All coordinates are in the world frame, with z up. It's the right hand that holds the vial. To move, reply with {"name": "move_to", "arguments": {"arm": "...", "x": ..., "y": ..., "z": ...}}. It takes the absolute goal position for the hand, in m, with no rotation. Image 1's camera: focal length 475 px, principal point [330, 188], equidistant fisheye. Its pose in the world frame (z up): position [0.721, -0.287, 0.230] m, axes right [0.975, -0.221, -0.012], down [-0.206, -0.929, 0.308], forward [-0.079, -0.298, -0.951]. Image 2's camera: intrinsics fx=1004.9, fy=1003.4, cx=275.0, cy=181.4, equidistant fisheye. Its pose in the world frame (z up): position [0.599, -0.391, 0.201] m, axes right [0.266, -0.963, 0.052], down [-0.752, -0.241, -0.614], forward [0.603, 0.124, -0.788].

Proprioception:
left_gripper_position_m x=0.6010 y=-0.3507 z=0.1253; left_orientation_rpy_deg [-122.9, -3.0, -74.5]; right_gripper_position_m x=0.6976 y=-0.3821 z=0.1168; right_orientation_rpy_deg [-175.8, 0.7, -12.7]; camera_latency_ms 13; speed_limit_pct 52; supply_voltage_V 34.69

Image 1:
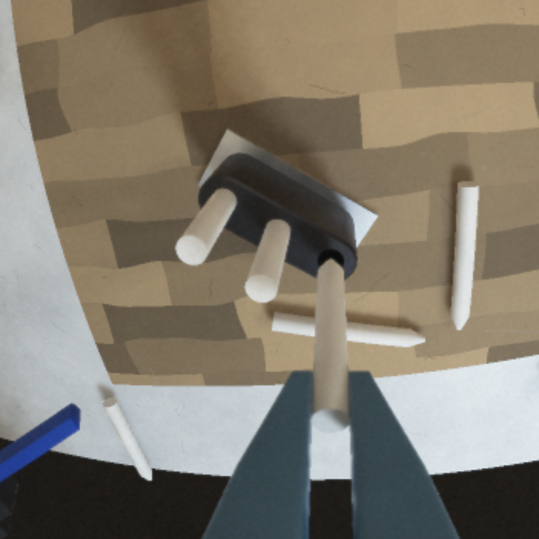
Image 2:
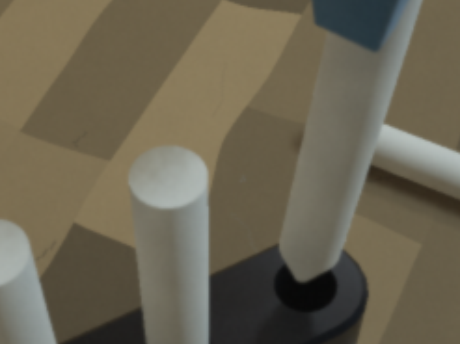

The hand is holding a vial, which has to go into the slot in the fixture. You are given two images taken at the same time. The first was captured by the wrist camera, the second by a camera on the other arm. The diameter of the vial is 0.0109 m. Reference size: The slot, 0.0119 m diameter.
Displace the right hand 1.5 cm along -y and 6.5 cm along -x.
{"name": "move_to", "arguments": {"arm": "right", "x": 0.6326, "y": -0.3971, "z": 0.1168}}
